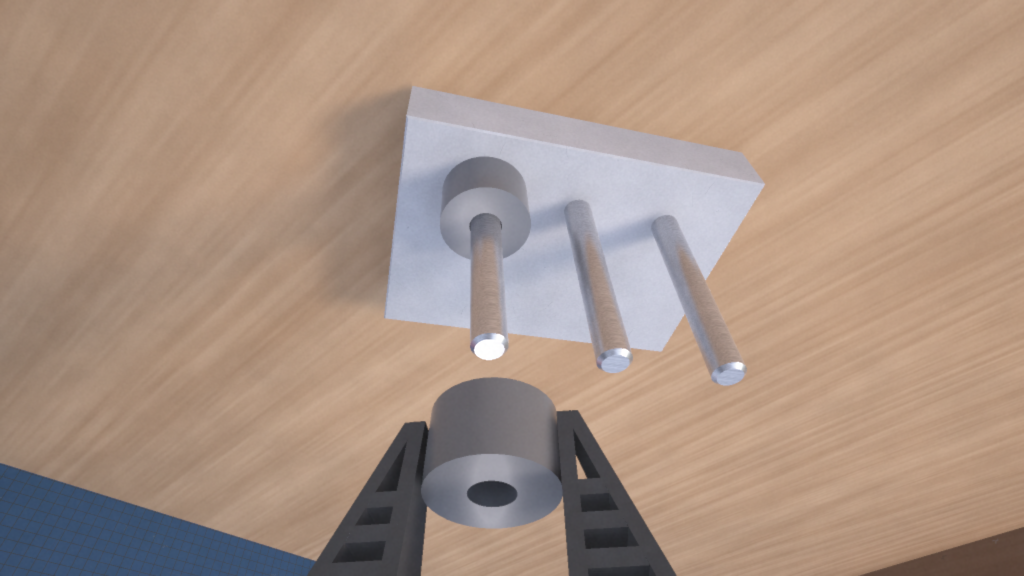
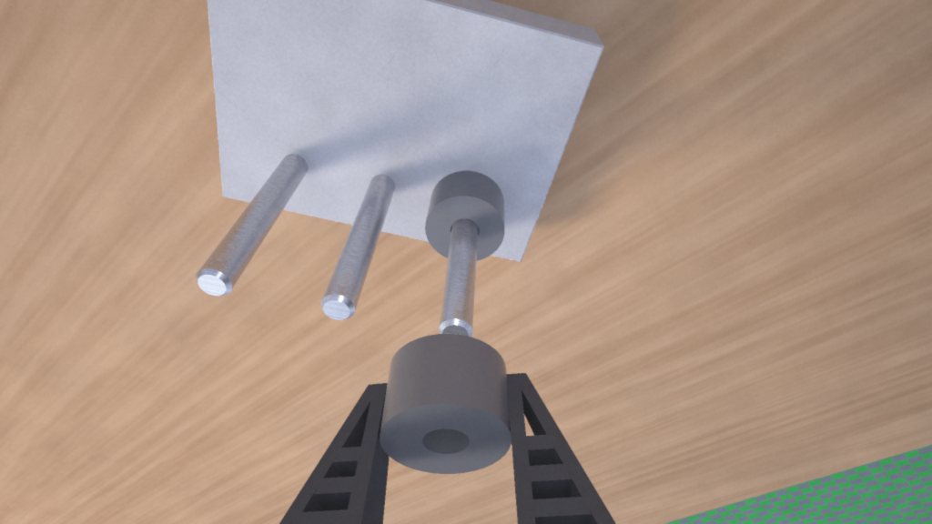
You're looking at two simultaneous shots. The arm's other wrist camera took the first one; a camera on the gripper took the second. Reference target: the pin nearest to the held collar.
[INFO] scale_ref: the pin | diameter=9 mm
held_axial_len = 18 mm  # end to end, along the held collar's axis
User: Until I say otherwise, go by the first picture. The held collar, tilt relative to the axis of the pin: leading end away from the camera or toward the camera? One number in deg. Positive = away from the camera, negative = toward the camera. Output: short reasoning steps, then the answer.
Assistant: Leading end at (494, 417)
10 mm back along its center line: (493, 458)
If it were straight, that would be at (495, 459)
The difference has a component of 1.0 px toward the camera
At about 2.62 px/mm, that's 1.0 / 2.62 = 0.4 mm
Its rear end leans asin(0.4 / 10) = 2° that way, so its leading end points away from the camera
Answer: 2

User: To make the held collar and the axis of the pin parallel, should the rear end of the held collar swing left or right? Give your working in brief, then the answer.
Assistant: Leading end at (494, 417)
10 mm back along its center line: (493, 458)
If it were straight, that would be at (495, 459)
The difference has a component of 2.6 px left
At about 4.95 px/mm, that's 2.6 / 4.95 = 0.5 mm
Its rear end leans asin(0.5 / 10) = 3° that way, so its leading end points right
Answer: Right

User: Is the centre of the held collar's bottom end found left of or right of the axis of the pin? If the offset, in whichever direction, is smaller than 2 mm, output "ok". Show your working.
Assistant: Leading end at (494, 417), pin at (489, 349)
Gap along the axis ≈ 15.9 mm
Pushed straight on, it lands at (492, 360)
Its miss has a component of 2.4 px right
Scale that way ≈ 4.27 px/mm
Offset = 2.4 / 4.27 = 0.6 mm
Answer: ok

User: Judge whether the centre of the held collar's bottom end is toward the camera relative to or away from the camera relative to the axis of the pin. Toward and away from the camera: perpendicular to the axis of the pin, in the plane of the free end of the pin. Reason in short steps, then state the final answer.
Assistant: The first picture: leading end at (494, 417), pin at (489, 349)
The second picture: leading end at (448, 371), pin at (455, 334)
Let g be the gap along the axis, d the offset away from the first picture's camera, and s the offset to the right in the first picture
s ≈ 0.6 mm
In the first picture it looks 14.6 mm out along the axis: 0.75 g + 0.66 d = 14.6
In the second picture it looks 8.8 mm out along the axis: 0.72 g - 0.69 d + 0.05 s = 8.8
Solving: g = 16.0 mm, d = 4.0 mm
Answer: Away
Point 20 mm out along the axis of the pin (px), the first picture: (491, 423)
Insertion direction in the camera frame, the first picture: [-0.05, -0.67, 0.74]
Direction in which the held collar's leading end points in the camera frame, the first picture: [0.00, -0.64, 0.77]
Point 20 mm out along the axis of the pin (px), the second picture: (449, 396)
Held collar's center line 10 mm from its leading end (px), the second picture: (446, 408)
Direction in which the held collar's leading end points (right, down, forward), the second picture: [0.00, -0.64, 0.77]
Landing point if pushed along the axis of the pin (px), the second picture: (452, 323)

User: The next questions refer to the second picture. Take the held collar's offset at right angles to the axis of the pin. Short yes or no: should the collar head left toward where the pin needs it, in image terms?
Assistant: No

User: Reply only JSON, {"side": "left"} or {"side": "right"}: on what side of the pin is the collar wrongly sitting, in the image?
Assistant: {"side": "left"}

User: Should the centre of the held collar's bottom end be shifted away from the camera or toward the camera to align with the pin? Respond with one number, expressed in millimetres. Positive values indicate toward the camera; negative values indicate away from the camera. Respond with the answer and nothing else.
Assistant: -3.9
